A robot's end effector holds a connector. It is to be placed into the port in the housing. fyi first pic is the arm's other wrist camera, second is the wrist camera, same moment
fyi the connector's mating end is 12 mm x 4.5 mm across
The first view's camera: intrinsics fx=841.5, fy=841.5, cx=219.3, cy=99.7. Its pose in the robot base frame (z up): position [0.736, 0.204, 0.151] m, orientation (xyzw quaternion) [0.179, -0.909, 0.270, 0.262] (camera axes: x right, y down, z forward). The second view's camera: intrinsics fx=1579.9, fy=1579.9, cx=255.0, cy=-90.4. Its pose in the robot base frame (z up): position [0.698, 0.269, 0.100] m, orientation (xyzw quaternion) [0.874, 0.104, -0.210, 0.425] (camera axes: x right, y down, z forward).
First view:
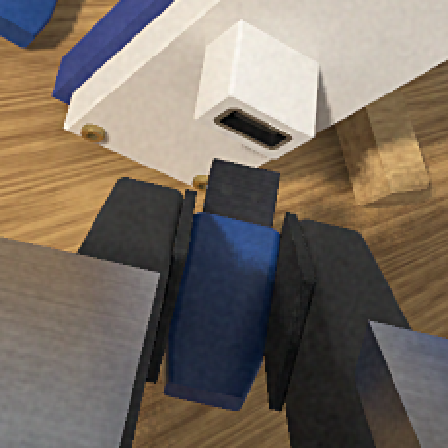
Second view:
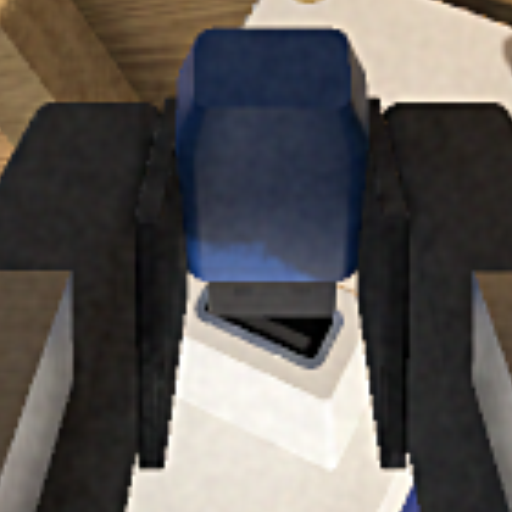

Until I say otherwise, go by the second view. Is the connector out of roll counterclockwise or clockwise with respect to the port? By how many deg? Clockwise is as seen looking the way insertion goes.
Counterclockwise, 27 deg
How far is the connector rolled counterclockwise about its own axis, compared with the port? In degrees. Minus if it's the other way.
27
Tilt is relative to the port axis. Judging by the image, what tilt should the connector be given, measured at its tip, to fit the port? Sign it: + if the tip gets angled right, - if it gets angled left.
3°
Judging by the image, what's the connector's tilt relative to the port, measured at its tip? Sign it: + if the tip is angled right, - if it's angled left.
-3°
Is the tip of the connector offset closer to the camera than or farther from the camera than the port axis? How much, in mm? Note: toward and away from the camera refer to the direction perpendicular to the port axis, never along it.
Closer, 3.3 mm
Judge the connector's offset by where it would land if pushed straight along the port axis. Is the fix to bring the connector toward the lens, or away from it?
Away from the lens, 3.3 mm.
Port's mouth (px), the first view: (253, 129)
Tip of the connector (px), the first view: (245, 170)
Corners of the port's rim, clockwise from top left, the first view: (217, 120), (234, 110), (288, 137), (271, 147)
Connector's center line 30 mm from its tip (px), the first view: (214, 334)
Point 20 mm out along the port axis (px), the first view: (241, 226)
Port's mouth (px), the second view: (268, 314)
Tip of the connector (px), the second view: (272, 294)
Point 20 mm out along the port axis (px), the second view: (257, 218)
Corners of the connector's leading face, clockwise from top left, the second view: (210, 273), (334, 273), (335, 316), (209, 316)
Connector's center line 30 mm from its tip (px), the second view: (272, 133)
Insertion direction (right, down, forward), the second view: [0.06, 0.64, 0.77]
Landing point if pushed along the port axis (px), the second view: (277, 343)
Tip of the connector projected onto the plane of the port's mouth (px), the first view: (251, 119)
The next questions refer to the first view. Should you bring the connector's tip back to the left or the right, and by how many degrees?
The left, 3°
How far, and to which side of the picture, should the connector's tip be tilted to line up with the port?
3° to the left
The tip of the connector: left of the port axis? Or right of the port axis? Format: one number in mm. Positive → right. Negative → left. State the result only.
-0.5
